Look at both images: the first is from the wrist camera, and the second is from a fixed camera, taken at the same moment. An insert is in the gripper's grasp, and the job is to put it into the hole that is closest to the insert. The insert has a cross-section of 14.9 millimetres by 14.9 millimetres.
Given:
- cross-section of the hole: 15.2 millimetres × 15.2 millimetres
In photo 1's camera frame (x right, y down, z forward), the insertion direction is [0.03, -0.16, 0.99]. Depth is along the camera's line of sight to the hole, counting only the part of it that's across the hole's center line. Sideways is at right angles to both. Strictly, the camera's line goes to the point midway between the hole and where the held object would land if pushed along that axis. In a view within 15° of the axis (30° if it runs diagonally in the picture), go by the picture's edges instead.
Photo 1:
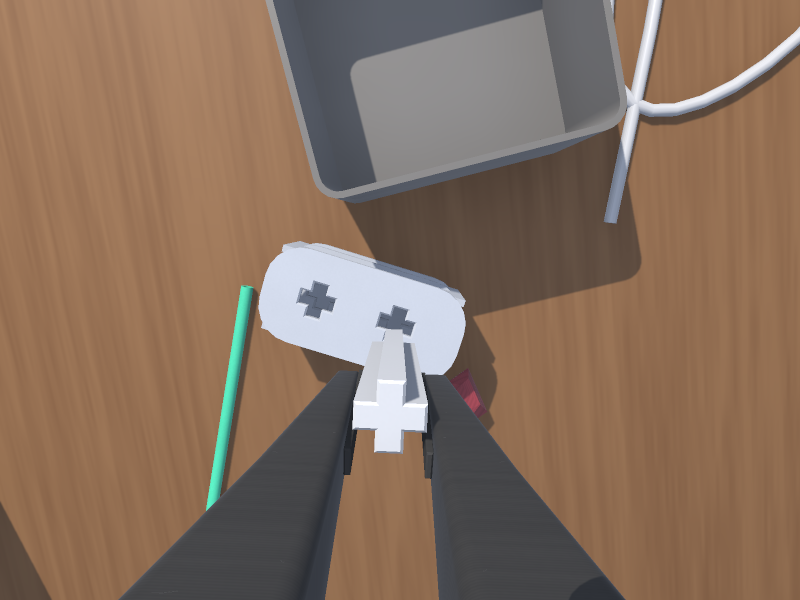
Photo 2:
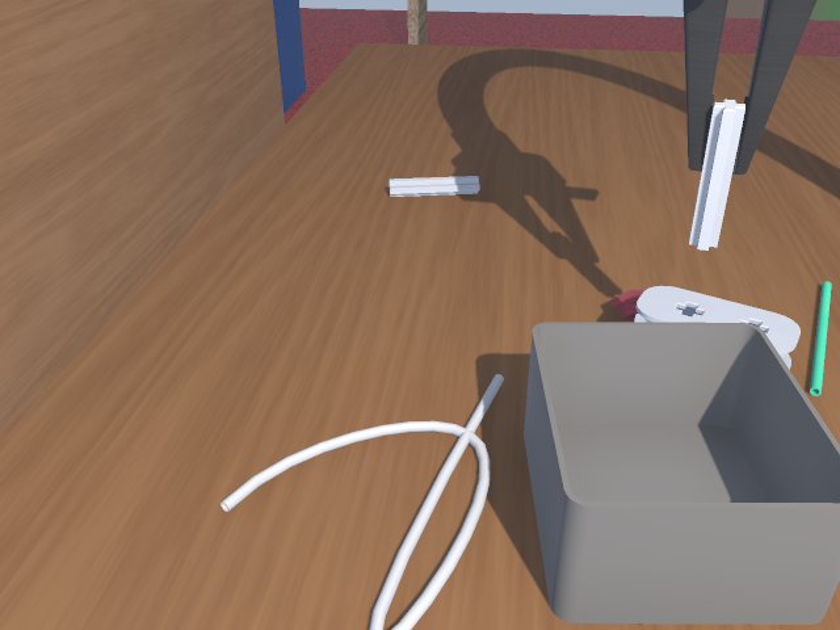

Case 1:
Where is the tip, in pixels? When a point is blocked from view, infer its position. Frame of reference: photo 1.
(393, 350)
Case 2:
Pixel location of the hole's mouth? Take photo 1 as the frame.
(396, 325)
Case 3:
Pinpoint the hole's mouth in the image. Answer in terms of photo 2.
(689, 308)
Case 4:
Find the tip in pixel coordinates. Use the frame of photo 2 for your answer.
(702, 244)
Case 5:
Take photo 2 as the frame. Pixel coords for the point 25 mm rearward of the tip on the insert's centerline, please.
(710, 204)
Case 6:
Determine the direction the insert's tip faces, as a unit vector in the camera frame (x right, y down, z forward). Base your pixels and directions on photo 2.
[0.05, 0.81, 0.59]
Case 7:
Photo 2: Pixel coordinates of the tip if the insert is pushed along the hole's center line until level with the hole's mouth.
(689, 308)
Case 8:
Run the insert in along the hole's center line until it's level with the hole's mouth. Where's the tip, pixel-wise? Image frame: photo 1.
(395, 325)
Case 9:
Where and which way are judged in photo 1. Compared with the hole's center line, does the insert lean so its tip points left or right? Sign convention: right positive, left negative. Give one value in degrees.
-1
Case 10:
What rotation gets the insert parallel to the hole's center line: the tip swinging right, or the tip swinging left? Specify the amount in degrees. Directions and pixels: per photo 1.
1 degree right
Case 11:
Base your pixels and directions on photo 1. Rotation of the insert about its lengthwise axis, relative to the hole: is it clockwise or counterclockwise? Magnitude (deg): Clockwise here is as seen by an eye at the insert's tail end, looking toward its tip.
15 degrees counterclockwise
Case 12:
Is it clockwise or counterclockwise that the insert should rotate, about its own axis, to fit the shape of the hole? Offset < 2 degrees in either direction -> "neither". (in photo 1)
clockwise
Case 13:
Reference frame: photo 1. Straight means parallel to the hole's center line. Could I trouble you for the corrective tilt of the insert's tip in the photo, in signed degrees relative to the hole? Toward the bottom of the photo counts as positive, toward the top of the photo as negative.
-5°
